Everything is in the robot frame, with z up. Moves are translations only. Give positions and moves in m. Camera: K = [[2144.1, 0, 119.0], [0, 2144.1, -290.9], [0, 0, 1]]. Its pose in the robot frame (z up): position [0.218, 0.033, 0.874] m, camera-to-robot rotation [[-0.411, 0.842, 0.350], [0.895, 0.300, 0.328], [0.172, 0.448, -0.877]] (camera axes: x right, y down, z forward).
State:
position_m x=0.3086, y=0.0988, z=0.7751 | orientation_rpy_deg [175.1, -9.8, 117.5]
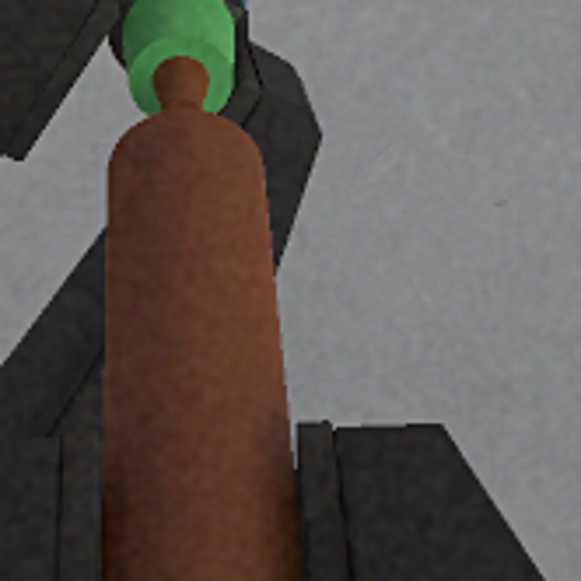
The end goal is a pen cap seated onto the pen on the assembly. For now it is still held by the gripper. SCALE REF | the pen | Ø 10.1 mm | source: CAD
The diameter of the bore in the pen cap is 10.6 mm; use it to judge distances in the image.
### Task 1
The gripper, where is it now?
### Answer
x=0.3086, y=0.0988, z=0.7751
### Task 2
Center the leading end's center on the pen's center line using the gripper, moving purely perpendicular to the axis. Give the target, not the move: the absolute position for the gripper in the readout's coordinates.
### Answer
x=0.3084, y=0.0987, z=0.7751
